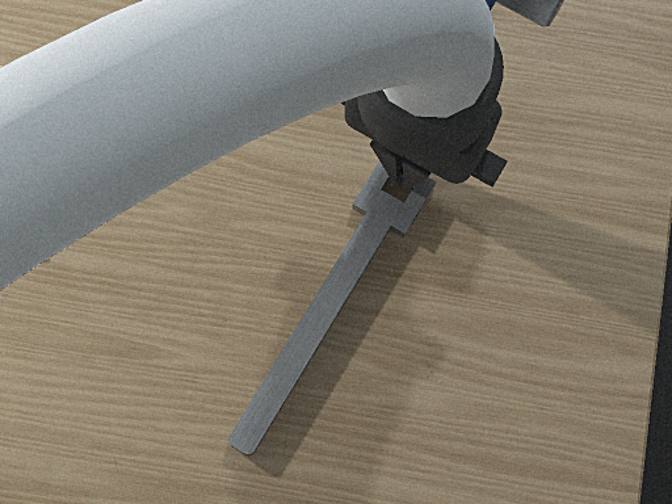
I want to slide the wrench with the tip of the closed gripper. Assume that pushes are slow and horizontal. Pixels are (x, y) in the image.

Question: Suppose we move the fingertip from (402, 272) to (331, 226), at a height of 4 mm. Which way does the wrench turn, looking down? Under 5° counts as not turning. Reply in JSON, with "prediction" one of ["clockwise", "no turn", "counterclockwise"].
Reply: {"prediction": "counterclockwise"}
